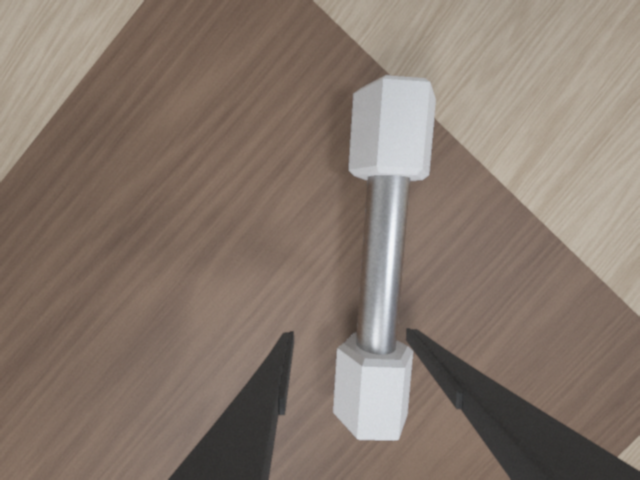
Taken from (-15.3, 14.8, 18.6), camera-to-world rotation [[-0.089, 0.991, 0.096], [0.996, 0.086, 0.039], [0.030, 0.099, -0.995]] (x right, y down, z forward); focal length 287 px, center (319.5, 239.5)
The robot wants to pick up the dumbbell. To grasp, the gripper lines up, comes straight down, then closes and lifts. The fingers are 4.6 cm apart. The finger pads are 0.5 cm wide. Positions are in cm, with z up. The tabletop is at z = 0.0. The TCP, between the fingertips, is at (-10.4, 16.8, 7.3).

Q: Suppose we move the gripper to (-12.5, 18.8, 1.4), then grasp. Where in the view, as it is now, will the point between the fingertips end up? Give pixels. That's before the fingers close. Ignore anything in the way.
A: (373, 263)

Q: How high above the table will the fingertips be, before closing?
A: 1.4 cm

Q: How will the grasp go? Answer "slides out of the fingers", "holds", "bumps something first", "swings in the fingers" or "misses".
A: holds
